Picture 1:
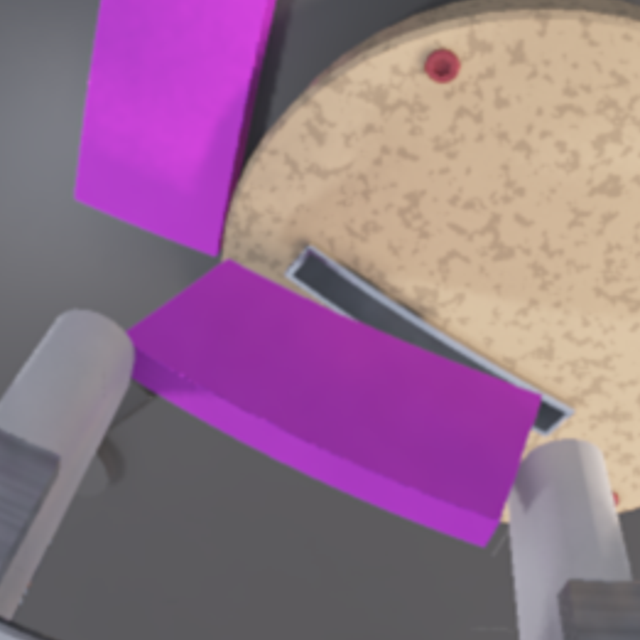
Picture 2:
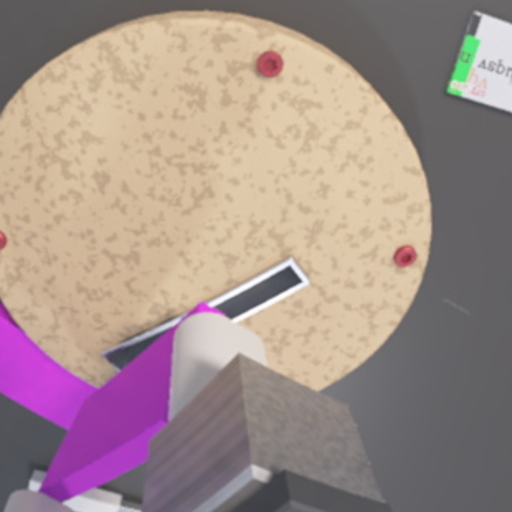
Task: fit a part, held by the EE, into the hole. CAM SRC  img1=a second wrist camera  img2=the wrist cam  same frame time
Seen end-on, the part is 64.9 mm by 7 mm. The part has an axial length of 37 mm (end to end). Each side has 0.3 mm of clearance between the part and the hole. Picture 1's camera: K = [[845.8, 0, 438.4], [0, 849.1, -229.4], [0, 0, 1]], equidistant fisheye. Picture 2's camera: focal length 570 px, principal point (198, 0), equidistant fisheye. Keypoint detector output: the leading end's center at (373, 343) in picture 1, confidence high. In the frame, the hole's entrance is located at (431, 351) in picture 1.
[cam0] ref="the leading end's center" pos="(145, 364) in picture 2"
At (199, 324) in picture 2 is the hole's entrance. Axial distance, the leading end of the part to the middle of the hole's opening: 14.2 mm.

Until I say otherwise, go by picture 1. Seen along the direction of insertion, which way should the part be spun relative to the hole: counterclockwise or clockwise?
It should be spun clockwise.
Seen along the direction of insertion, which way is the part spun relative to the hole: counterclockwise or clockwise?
It's spun counterclockwise.
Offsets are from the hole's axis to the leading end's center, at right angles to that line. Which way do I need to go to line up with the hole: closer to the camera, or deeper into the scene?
Deeper into the scene.
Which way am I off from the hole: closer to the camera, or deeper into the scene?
Closer to the camera.
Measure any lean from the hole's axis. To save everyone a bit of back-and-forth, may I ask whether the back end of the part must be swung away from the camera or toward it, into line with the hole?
Away
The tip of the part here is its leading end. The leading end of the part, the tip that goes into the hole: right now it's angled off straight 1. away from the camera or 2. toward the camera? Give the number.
1
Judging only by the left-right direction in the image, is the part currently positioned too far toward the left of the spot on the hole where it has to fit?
Yes
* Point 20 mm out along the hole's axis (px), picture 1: (417, 409)
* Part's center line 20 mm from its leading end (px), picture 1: (334, 396)
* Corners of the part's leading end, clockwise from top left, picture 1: (228, 257), (542, 393), (529, 420), (221, 284)
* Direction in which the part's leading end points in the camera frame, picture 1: [0.27, 0.13, 0.96]
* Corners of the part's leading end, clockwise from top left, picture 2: (83, 400), (201, 300), (225, 314), (102, 411)
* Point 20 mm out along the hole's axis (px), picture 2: (192, 369)
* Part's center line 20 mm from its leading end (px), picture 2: (123, 418)
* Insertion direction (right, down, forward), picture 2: [0.09, -0.09, 0.99]
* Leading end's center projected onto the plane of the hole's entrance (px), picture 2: (154, 334)
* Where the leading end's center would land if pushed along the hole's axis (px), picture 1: (387, 305)
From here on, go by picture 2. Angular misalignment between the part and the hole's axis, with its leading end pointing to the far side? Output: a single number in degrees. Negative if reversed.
-8
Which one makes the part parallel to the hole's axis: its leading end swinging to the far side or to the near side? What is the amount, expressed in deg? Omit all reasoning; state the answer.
8° to the far side
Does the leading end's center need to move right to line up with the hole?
Yes
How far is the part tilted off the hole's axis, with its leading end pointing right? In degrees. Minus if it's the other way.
5
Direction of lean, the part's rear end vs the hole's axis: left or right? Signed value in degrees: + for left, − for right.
5
